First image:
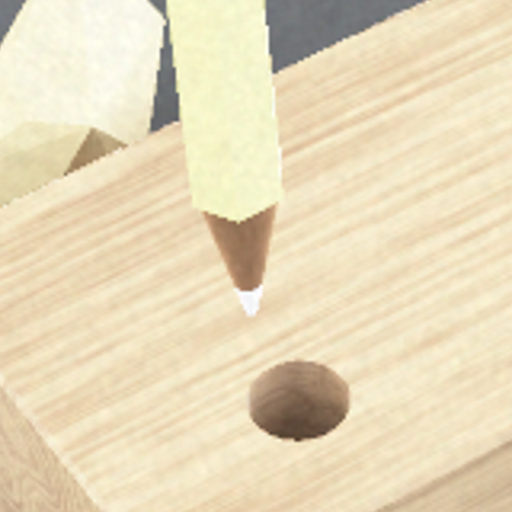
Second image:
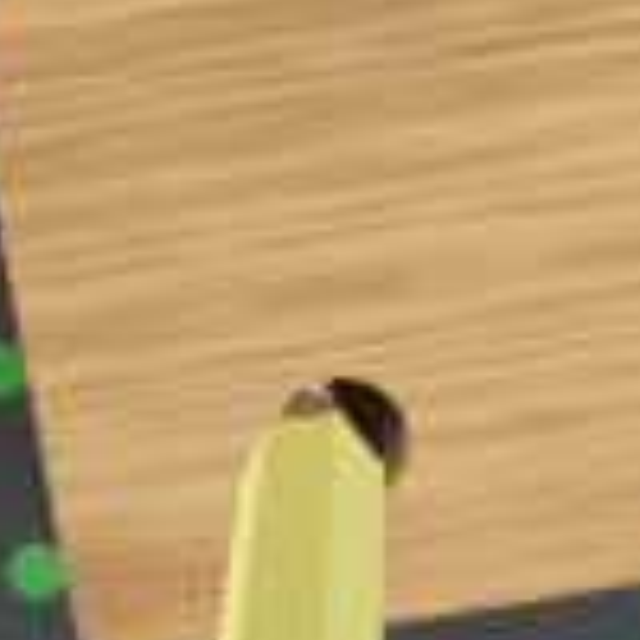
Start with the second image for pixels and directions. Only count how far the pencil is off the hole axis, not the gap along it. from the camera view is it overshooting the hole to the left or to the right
to the left
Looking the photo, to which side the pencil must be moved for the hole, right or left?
Right
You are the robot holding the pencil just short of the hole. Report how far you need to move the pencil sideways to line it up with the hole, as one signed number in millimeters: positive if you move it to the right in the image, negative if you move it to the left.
+1.7 mm
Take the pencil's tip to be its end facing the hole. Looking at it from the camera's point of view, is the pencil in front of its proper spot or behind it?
front
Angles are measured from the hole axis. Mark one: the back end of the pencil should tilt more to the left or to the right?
right
